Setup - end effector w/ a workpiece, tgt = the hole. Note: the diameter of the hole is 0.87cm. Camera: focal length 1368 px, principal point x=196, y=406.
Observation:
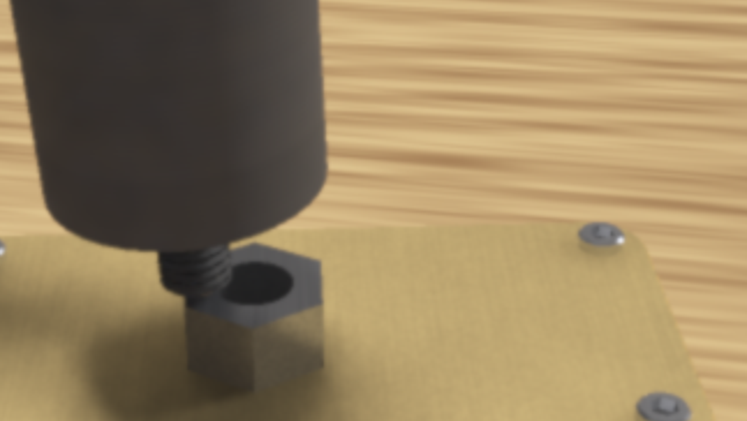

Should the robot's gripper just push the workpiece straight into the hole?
Not yet. Swing the workpiece's top 2° right, pivoting on its tip. Shift the workpiece 6.2 mm right. Then slide it straight in.
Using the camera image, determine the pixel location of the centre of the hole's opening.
x=253, y=283
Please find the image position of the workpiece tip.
x=196, y=278
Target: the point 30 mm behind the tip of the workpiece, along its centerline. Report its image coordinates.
x=165, y=10
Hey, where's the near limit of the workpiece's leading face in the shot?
x=196, y=298
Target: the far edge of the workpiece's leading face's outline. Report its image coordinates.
x=195, y=259
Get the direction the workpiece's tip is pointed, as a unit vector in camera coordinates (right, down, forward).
[0.09, 0.78, 0.62]
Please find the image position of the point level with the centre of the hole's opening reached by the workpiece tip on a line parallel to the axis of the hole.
x=196, y=287
